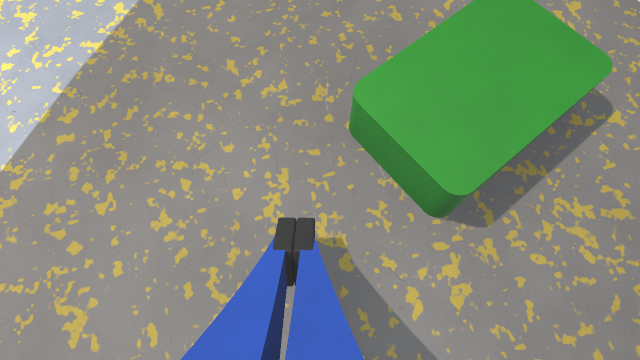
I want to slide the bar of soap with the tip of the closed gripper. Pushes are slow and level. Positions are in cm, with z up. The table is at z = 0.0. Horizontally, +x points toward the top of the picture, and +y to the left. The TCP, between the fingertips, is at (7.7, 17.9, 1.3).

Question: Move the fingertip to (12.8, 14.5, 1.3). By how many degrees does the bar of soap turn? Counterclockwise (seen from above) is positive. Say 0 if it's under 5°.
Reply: -10

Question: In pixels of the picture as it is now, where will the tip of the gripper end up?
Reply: (379, 117)

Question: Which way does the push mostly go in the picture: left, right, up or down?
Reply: up

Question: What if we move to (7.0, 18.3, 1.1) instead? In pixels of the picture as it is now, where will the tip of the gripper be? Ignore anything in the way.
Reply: (284, 255)

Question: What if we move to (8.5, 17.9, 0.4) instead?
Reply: (298, 221)
